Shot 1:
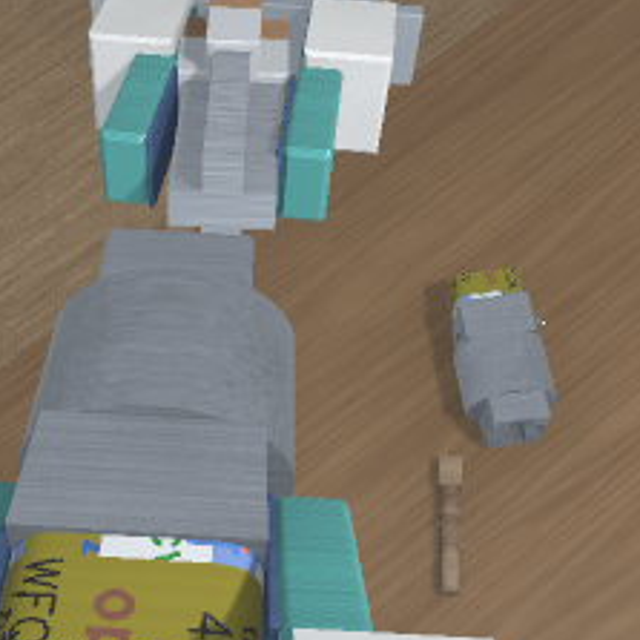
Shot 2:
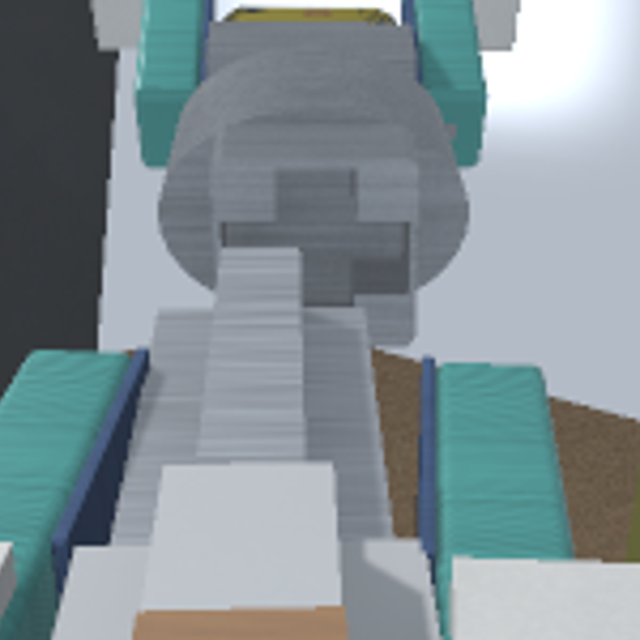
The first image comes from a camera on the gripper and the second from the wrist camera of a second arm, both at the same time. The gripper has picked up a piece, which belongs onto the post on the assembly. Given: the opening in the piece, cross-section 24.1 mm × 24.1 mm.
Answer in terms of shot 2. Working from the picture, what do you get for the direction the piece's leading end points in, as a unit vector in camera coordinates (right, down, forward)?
[0.06, 0.48, -0.88]

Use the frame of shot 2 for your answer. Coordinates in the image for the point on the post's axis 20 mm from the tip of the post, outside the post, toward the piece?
[265, 272]

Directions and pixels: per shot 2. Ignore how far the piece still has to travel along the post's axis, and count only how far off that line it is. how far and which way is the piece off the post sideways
6.4 mm right

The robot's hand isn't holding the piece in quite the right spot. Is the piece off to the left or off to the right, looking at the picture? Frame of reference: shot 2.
It's off to the right.

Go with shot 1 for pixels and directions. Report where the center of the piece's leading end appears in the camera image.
[181, 292]

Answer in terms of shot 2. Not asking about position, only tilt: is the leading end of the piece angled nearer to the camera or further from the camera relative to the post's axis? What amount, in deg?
Further, 1 degree

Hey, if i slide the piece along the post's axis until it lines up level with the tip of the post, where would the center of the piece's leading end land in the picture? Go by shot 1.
[190, 213]

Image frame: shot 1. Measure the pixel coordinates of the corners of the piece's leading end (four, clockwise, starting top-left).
[107, 227], [254, 233], [247, 350], [116, 343]

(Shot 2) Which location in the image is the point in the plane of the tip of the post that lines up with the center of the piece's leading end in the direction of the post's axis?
[320, 348]

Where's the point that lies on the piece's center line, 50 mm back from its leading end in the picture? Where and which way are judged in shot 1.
[154, 489]

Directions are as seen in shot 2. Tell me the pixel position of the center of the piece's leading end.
[316, 258]

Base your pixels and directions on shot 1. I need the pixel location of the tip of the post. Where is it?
[221, 210]

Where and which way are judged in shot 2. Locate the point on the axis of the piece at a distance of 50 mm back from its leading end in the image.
[312, 135]

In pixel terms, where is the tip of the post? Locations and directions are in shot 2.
[262, 342]

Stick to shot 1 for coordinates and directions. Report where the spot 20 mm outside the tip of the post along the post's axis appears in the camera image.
[216, 269]

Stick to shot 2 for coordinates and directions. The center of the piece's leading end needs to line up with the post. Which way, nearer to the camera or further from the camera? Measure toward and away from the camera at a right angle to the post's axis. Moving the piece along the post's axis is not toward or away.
Nearer

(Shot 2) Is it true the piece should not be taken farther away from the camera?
Yes

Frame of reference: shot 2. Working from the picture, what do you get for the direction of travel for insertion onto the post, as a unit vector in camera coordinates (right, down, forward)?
[0.07, 0.46, -0.89]

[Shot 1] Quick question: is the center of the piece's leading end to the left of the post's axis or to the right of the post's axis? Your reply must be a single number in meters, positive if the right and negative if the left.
-0.0063
